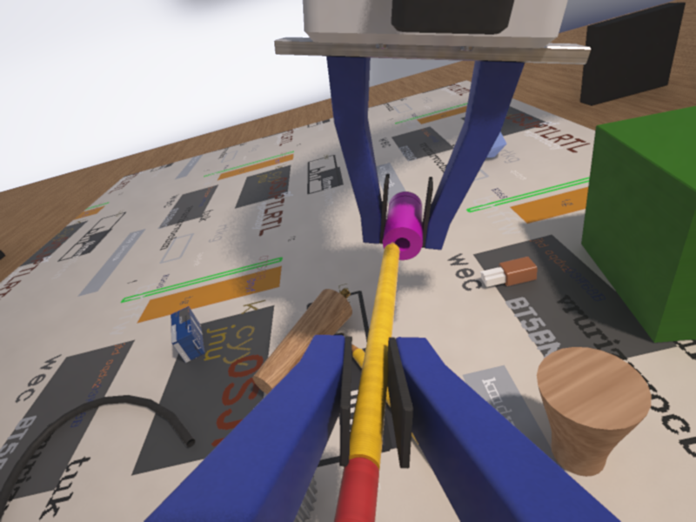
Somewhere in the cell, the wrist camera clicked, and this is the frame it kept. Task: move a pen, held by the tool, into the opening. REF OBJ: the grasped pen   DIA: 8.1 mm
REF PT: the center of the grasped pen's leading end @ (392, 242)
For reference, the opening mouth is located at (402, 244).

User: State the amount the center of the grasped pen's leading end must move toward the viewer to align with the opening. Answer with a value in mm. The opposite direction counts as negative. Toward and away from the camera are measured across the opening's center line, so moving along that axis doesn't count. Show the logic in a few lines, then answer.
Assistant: Leading end at (392, 242), opening at (402, 244)
Gap along the axis ≈ 0.2 mm
Pushed straight in, it lands at (393, 242)
Its miss has a component of 1.2 px toward the viewer
Scale that way ≈ 1.55 px/mm
Offset = 1.2 / 1.55 = 0.8 mm
So: -0.8

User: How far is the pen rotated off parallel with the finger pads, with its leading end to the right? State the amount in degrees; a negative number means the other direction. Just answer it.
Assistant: 8

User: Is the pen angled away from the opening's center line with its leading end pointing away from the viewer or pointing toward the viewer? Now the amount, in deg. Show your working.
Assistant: If it were straight, the pen would be seen about 32° from end-on
It's seen about 23° from end-on
Its tail end leans 32 - 23 = 9° toward the viewer, so its leading end points away from the viewer
So: Away, 9°

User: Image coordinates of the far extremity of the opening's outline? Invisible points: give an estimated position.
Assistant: (401, 250)

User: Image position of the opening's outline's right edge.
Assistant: (410, 245)

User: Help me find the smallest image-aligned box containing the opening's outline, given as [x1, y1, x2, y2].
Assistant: [394, 237, 410, 250]

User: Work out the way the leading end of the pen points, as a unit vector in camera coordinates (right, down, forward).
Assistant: [0.16, -0.43, 0.89]

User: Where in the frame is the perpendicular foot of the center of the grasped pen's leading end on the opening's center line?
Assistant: (402, 244)
